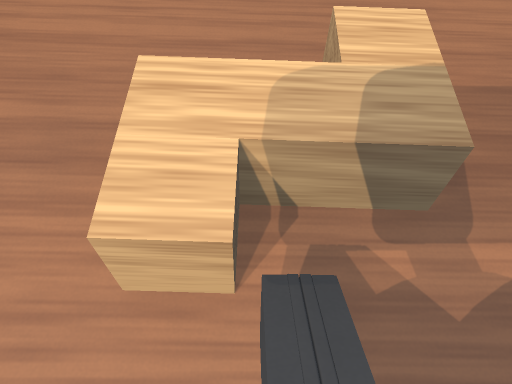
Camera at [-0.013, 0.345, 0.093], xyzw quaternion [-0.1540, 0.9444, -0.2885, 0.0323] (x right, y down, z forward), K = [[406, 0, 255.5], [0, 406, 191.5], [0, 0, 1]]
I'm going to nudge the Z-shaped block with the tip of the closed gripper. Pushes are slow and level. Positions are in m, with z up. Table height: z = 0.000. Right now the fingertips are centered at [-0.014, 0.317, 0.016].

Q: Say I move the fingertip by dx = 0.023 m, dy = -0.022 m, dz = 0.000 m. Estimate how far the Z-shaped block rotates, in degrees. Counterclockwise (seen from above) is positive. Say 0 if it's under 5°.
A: -14

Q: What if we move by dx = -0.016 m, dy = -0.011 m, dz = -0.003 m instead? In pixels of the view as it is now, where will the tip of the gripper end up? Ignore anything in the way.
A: [382, 283]

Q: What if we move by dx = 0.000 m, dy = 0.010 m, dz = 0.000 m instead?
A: [284, 355]
